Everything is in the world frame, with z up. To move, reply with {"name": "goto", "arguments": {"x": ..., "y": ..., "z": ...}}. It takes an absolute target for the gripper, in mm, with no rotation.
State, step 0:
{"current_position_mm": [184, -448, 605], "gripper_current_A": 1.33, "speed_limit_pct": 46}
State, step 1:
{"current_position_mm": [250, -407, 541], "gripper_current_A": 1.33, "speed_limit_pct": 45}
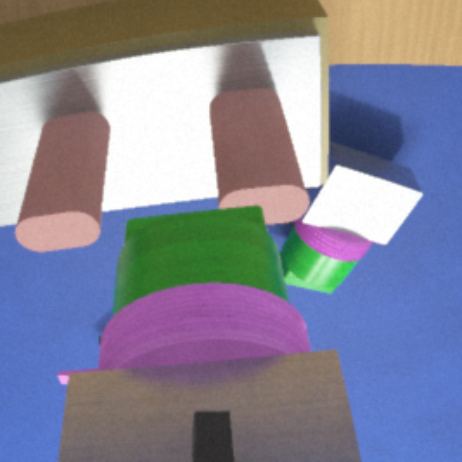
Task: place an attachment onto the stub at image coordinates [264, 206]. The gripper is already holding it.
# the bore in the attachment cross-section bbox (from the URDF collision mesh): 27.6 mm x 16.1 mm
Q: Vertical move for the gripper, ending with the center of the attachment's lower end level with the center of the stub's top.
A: {"name": "goto", "arguments": {"x": 250, "y": -407, "z": 514}}
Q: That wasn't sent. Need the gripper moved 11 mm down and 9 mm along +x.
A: {"name": "goto", "arguments": {"x": 259, "y": -407, "z": 530}}
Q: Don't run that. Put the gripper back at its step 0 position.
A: {"name": "goto", "arguments": {"x": 184, "y": -448, "z": 605}}
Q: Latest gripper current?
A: 1.33 A
